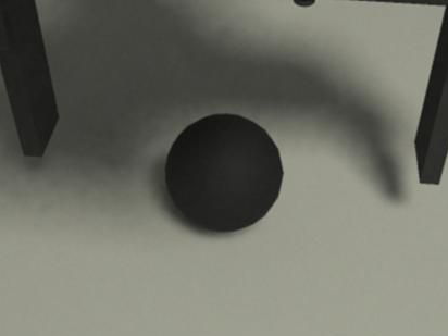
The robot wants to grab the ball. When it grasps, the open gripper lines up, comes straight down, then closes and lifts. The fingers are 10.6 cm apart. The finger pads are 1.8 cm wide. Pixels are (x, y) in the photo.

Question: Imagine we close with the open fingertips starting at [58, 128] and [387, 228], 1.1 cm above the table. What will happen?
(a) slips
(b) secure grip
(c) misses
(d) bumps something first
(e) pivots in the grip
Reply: b
